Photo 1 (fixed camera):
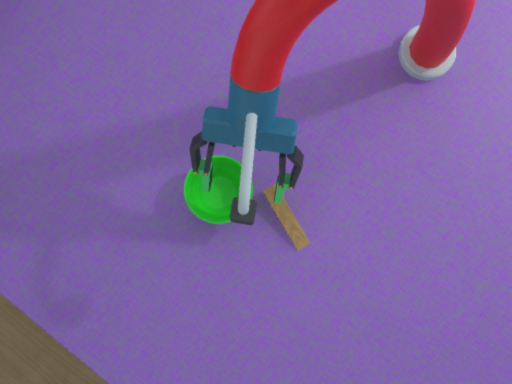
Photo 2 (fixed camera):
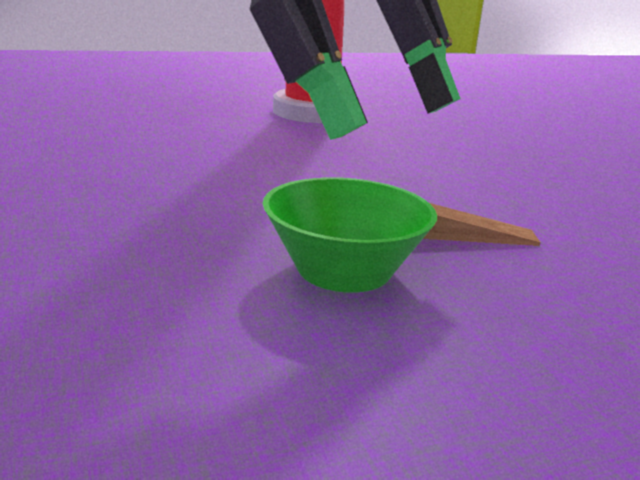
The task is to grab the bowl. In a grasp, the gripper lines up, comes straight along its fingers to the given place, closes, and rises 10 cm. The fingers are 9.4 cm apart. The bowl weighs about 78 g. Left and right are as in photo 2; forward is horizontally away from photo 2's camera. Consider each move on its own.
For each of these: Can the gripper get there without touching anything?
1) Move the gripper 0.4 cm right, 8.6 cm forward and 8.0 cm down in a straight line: No
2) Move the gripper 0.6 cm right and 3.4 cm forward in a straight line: Yes
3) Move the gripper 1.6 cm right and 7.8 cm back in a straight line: Yes
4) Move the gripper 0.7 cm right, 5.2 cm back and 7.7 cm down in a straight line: No
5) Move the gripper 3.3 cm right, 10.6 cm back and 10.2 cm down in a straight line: No
